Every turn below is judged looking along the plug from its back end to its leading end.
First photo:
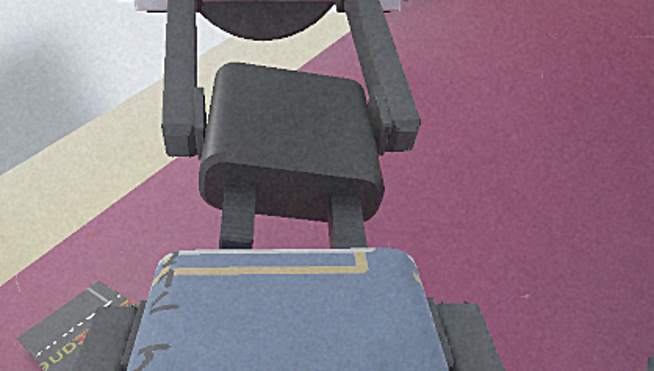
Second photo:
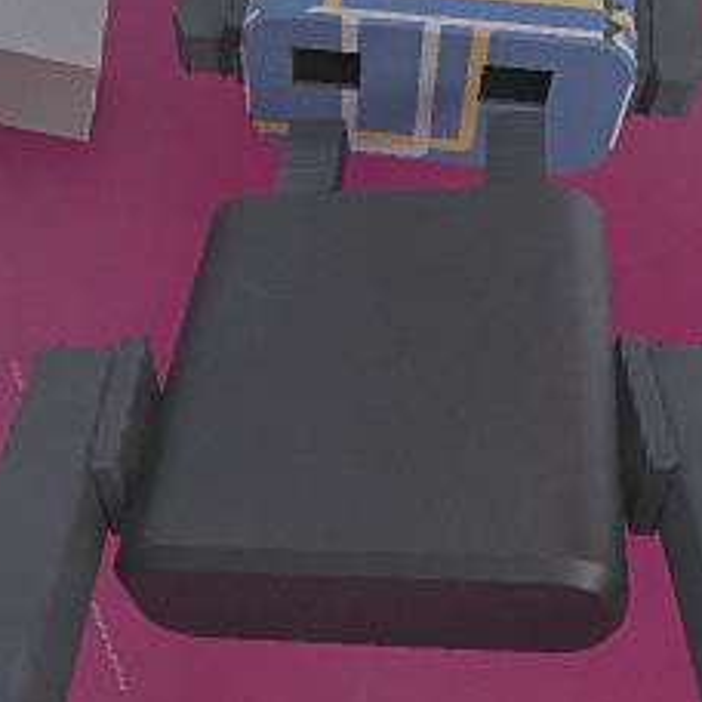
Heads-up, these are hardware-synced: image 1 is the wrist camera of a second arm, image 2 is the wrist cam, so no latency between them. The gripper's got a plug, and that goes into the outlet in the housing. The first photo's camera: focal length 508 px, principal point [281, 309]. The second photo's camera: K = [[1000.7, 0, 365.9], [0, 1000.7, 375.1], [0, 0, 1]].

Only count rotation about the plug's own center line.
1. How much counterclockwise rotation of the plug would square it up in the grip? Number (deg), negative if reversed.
-7
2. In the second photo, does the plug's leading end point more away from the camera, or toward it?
Away
